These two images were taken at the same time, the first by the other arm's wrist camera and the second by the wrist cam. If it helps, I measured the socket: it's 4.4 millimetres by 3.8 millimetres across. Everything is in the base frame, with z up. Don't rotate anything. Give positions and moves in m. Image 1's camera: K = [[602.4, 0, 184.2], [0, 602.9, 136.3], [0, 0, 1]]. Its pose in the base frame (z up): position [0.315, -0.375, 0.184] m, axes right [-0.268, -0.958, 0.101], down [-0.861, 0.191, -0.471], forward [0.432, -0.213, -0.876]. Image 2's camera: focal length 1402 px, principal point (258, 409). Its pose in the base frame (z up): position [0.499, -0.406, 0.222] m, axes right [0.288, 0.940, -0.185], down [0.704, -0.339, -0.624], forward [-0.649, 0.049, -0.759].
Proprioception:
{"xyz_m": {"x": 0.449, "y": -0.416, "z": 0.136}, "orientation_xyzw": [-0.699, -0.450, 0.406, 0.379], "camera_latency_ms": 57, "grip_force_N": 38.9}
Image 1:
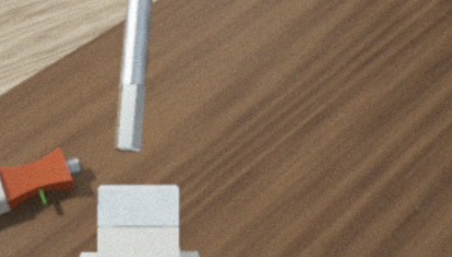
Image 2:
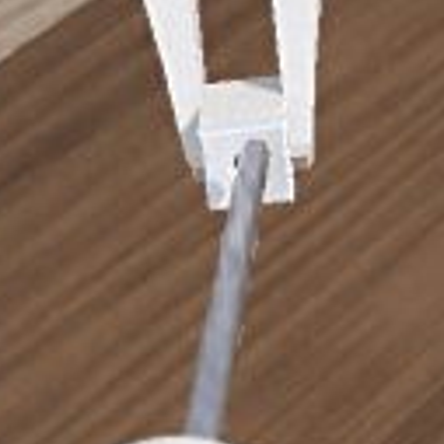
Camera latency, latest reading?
57 ms
